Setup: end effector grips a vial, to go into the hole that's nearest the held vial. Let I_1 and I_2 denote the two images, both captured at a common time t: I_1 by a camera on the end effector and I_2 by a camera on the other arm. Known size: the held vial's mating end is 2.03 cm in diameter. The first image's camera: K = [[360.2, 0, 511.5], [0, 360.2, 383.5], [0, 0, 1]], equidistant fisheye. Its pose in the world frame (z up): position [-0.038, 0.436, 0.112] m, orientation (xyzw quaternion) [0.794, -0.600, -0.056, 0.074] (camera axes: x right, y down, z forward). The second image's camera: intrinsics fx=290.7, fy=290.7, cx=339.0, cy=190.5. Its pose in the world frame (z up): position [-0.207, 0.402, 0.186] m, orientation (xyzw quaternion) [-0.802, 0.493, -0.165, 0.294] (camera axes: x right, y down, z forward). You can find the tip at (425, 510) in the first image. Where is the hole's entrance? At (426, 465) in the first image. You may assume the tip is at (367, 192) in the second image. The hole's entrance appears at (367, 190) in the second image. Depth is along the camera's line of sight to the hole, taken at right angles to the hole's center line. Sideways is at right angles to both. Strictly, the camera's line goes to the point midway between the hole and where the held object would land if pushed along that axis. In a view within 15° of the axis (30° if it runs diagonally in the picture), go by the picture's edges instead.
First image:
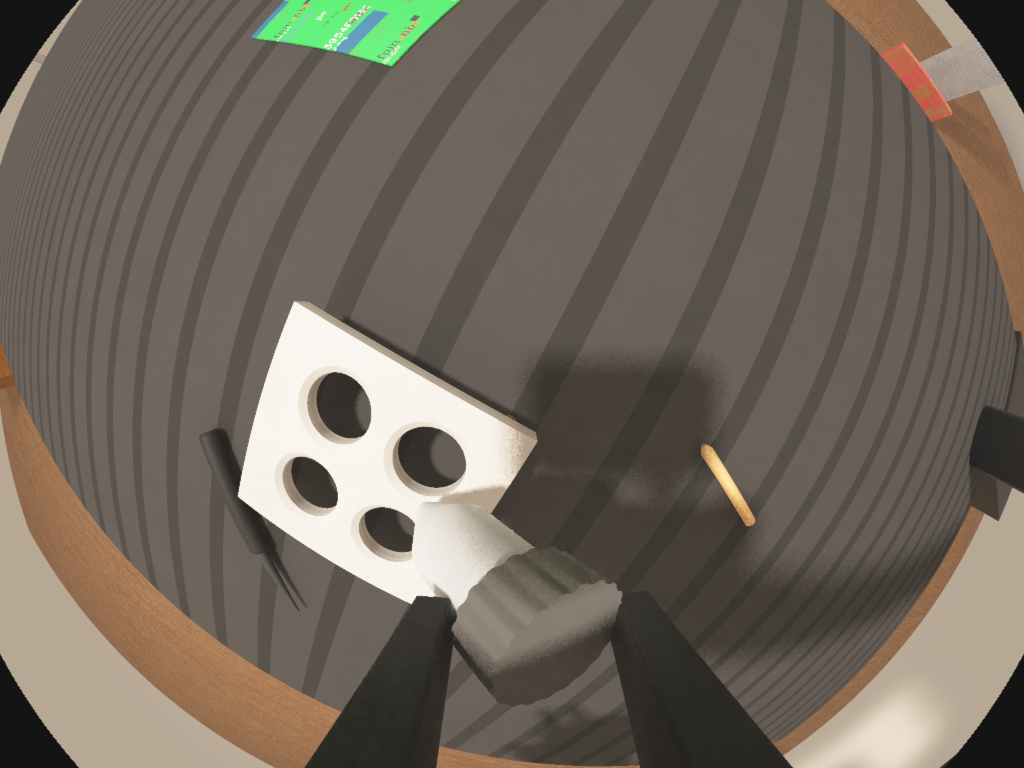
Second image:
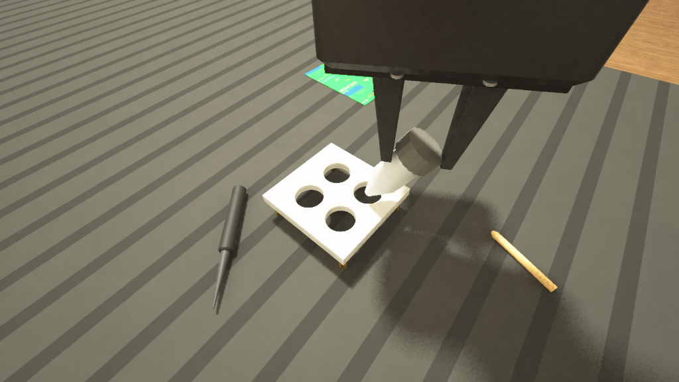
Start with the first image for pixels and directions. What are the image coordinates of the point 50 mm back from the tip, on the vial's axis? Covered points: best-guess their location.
(547, 635)
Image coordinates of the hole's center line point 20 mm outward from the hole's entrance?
(407, 501)
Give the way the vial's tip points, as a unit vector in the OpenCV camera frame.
[-0.55, -0.12, 0.83]
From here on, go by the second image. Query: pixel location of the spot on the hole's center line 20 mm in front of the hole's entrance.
(369, 171)
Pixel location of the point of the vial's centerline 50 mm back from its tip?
(421, 150)
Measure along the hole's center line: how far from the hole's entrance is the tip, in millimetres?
8.6 mm
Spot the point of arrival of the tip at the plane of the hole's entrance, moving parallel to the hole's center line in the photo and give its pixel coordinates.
(367, 200)
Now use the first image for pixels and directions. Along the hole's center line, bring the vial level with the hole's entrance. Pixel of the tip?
(432, 495)
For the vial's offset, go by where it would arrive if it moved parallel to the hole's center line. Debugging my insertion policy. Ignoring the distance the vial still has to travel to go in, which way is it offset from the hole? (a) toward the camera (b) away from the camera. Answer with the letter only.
b
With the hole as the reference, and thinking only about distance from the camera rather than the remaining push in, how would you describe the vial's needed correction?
Closer to the camera
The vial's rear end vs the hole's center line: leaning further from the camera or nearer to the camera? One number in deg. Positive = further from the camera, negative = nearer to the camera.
-19
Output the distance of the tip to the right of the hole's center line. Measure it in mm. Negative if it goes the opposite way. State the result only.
+4.9
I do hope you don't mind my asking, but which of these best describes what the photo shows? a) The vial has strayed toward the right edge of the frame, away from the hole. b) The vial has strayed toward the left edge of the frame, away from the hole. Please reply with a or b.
a
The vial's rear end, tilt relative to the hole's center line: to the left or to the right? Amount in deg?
right, 28°
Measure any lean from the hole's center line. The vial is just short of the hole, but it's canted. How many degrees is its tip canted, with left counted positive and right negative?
+28°
